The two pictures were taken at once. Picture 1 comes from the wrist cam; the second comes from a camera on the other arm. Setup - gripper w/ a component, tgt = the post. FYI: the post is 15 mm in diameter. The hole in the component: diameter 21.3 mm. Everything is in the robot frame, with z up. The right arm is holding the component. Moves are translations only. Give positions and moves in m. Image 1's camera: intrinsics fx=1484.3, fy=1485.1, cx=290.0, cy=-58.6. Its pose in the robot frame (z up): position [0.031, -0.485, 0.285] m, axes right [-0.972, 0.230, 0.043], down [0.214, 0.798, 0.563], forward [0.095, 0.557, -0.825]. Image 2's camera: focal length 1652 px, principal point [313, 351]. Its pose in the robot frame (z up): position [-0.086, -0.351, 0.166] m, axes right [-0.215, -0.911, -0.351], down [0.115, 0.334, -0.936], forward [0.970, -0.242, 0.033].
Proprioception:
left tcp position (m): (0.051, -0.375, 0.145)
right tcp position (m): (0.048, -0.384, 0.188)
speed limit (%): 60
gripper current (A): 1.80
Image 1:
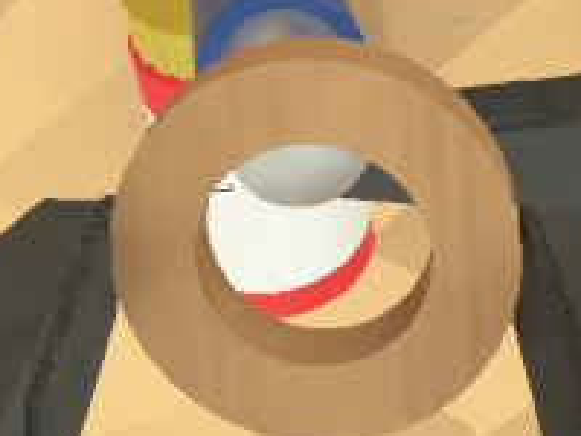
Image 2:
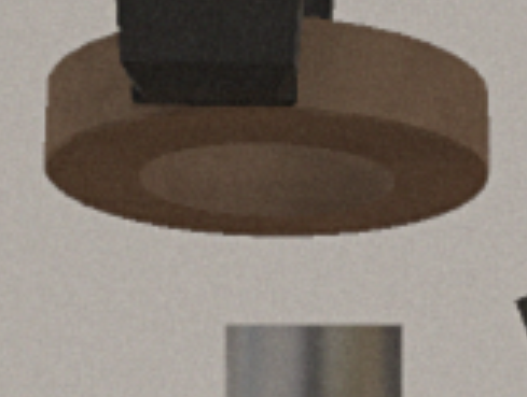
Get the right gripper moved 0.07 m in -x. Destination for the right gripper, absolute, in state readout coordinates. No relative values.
(-0.022, -0.384, 0.188)
